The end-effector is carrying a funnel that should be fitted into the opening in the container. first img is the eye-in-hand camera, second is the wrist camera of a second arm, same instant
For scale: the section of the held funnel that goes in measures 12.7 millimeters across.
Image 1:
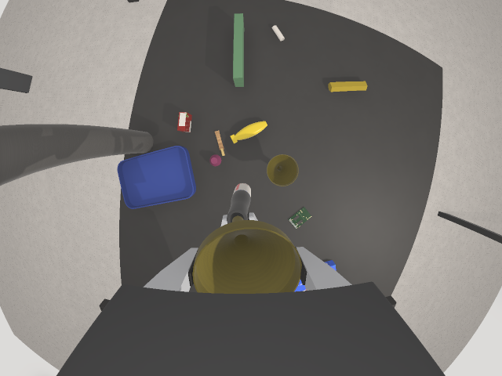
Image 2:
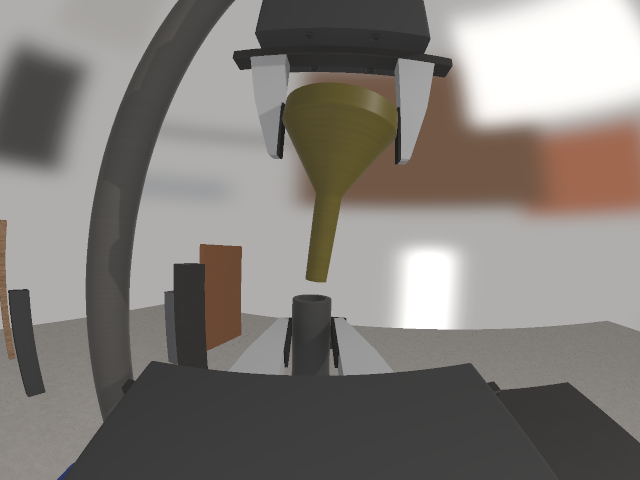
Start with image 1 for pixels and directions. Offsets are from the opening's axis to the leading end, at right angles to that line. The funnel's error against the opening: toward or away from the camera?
Toward
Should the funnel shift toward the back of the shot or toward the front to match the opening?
Toward the back
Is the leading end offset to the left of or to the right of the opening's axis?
right
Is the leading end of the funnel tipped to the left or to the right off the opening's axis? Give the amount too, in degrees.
7° left
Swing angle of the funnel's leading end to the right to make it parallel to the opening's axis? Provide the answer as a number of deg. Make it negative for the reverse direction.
+7
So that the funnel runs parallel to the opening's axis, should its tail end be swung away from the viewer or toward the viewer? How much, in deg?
2° away
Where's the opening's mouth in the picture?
[236, 219]
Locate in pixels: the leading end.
[237, 221]
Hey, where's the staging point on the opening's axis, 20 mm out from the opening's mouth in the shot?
[235, 228]
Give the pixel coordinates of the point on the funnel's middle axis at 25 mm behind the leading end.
[239, 232]
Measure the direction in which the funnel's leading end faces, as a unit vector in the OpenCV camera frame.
[-0.12, -0.21, 0.97]
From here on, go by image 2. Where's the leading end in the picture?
[315, 280]
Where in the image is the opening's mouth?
[311, 298]
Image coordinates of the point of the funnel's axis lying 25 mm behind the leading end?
[323, 228]
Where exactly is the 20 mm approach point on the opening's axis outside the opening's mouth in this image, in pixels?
[312, 256]
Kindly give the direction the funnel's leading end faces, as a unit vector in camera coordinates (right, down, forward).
[-0.15, 0.99, 0.01]
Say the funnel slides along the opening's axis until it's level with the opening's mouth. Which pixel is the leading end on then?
[315, 297]
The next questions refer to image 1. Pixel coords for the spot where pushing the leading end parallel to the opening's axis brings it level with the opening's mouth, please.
[238, 218]
